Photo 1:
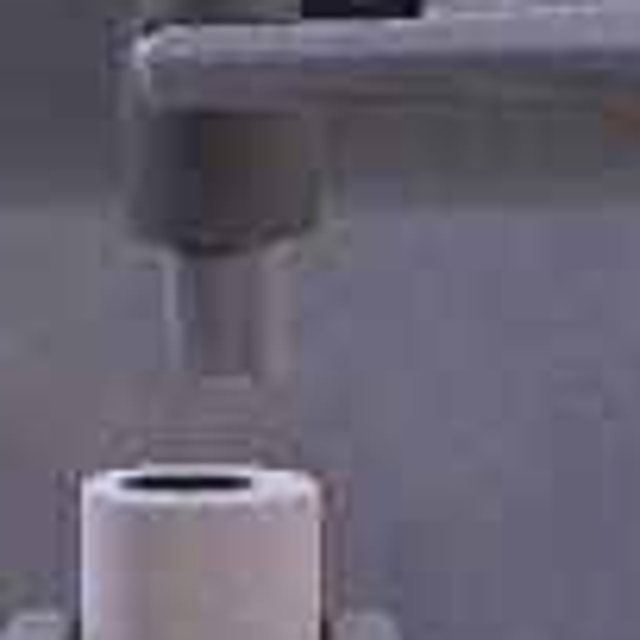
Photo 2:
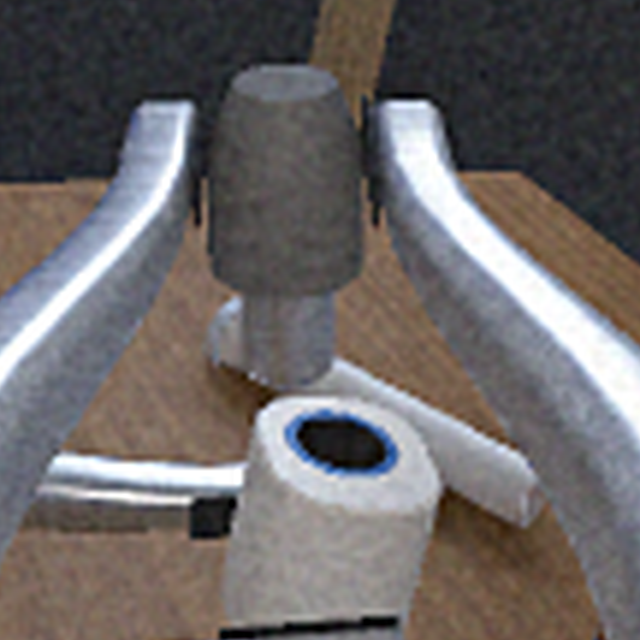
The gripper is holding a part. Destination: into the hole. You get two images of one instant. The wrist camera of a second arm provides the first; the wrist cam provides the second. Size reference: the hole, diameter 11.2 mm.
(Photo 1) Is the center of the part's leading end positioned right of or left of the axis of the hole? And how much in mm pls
right, 3.9 mm

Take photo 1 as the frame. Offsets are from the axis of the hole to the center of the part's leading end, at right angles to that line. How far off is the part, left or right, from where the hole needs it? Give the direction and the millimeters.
3.9 mm right

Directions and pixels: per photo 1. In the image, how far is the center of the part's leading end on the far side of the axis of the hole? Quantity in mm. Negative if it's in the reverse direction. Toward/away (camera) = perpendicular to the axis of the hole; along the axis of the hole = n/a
-9.7

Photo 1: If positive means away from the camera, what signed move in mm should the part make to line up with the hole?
+9.7 mm

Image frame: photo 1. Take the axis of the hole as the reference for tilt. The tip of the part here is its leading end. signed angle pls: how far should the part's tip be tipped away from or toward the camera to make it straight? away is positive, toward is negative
-11°

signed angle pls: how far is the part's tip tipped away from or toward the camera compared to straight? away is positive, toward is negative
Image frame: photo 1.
+11°
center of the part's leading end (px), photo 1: (228, 376)
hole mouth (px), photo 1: (187, 483)
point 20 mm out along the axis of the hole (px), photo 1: (187, 279)
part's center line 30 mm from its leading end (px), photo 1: (217, 39)
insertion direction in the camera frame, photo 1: [0.00, 0.98, 0.20]
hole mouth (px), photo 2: (341, 443)
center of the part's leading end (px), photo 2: (287, 372)
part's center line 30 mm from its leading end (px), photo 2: (285, 129)
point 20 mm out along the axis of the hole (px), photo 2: (376, 297)
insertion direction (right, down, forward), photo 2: [-0.18, 0.93, 0.32]
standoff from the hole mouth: 11.4 mm
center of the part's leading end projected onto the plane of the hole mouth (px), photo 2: (268, 457)
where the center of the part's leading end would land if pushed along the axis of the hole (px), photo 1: (228, 498)
